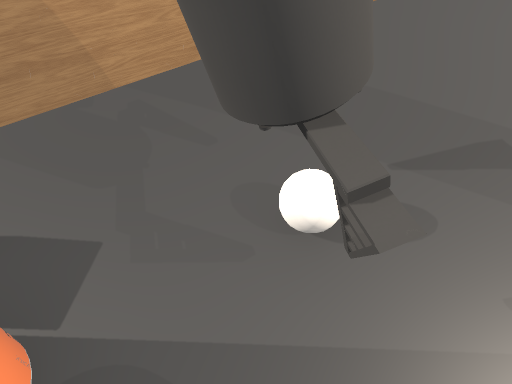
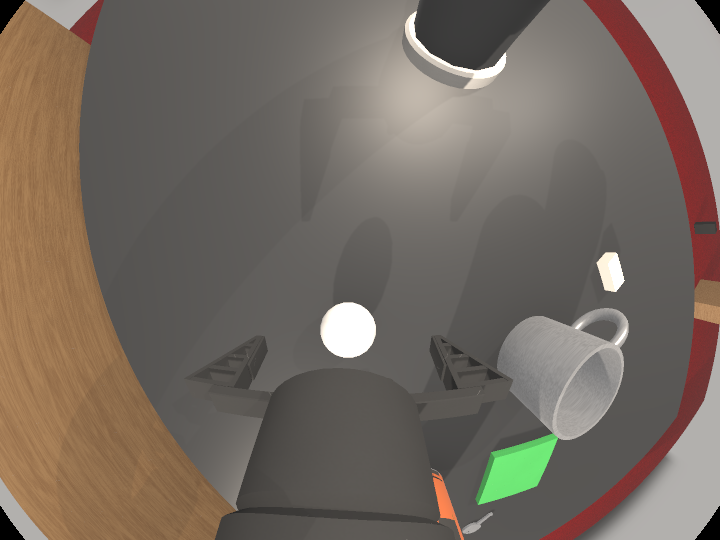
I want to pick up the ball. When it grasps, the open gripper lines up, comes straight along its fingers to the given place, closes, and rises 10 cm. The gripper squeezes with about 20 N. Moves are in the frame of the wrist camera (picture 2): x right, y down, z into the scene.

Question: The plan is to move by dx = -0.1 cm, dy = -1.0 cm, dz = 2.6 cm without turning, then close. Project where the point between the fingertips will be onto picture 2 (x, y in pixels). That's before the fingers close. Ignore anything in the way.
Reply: (347, 319)

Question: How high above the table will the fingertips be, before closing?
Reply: 1.5 cm

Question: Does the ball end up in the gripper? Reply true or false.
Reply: true

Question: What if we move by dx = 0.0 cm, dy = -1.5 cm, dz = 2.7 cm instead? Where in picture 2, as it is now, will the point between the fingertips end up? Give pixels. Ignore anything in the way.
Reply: (348, 311)
